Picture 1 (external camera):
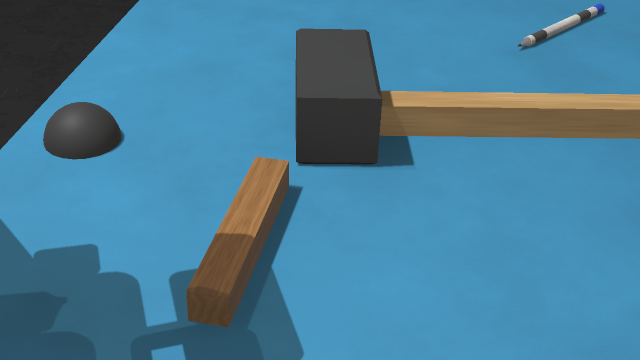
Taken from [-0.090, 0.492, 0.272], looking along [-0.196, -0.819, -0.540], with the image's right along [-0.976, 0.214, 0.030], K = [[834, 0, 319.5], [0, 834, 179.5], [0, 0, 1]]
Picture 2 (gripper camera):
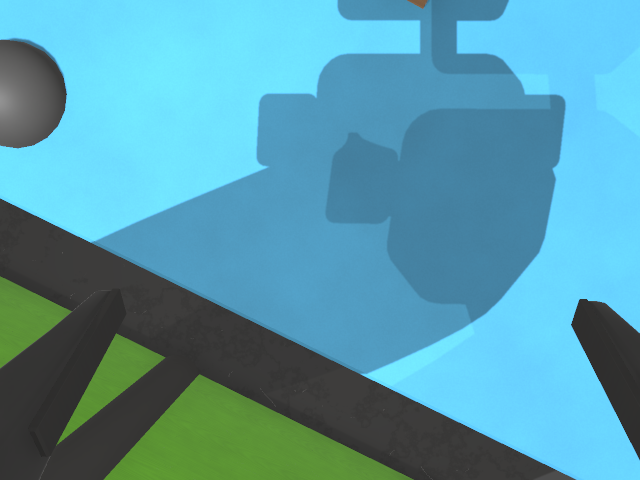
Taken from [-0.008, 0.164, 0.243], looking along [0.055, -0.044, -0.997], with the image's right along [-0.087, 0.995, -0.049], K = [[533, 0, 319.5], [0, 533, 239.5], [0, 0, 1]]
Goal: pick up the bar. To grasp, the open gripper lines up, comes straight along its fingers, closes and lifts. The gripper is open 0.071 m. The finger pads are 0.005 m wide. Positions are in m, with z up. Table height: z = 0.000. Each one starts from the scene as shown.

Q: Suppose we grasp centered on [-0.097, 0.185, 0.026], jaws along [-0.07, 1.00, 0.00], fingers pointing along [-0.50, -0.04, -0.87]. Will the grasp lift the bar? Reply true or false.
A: false

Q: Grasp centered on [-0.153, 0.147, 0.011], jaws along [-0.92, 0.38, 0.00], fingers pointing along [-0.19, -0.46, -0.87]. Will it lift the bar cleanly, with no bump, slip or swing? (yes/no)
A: yes

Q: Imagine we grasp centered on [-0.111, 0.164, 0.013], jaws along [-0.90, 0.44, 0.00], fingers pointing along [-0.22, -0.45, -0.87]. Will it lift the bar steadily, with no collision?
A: Yes

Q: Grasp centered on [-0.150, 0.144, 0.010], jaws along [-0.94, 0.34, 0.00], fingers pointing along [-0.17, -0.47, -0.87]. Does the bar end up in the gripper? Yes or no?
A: Yes

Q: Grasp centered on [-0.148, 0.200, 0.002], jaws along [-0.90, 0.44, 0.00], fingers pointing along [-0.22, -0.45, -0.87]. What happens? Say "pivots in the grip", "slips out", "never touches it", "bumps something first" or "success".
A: bumps something first

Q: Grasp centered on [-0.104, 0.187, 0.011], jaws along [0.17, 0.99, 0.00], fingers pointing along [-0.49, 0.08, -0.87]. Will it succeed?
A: No.

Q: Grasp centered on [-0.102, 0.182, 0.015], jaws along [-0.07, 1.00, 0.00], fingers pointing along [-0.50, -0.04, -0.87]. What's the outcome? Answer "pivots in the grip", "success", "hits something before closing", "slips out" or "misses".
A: slips out

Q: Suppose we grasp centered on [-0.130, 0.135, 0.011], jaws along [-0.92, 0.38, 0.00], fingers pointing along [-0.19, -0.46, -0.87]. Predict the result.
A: It's held firmly, and lifts cleanly.
